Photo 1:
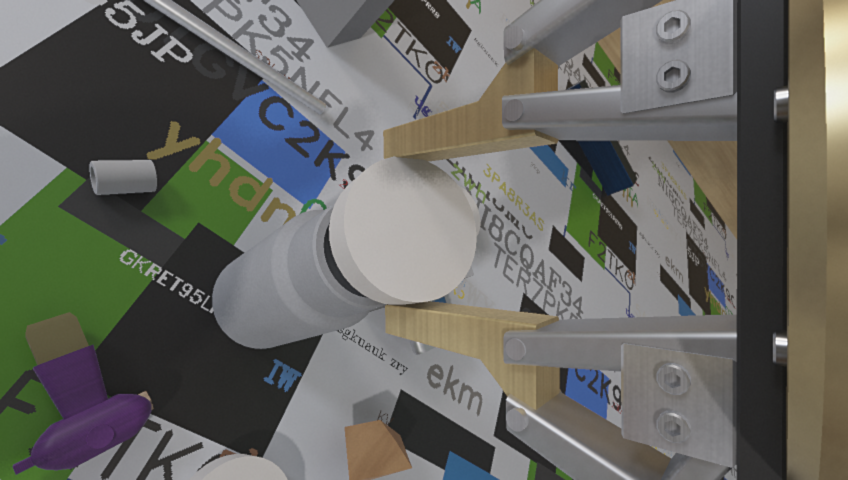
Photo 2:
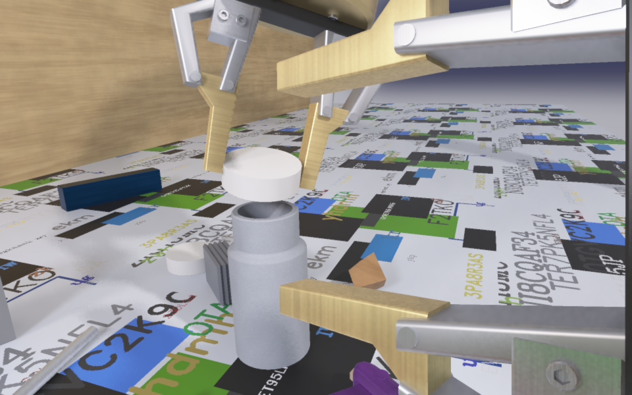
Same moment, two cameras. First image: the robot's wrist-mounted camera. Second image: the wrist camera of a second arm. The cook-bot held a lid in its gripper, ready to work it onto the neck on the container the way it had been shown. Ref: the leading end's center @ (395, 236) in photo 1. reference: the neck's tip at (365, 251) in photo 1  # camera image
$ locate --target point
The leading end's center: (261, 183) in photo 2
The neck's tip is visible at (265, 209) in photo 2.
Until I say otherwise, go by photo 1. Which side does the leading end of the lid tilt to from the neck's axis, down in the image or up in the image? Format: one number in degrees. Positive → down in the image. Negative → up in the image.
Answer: 0
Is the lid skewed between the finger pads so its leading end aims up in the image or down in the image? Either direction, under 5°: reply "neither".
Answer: Down
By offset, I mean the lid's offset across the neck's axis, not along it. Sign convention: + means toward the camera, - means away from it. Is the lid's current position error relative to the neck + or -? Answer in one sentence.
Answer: The error is -.
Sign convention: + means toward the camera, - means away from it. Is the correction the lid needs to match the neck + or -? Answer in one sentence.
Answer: The correction is +.
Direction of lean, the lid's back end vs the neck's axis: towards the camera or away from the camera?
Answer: Towards
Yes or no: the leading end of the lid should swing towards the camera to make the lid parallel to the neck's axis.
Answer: Yes
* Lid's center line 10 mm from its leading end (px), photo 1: (411, 228)
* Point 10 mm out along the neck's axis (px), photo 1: (384, 242)
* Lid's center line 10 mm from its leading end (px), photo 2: (262, 166)
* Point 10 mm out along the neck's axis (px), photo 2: (263, 190)
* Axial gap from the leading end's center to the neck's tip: 13 mm
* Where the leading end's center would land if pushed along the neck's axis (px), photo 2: (262, 208)
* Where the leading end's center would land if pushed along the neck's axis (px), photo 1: (370, 248)
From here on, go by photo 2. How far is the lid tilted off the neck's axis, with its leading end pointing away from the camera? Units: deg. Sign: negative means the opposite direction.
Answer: +12
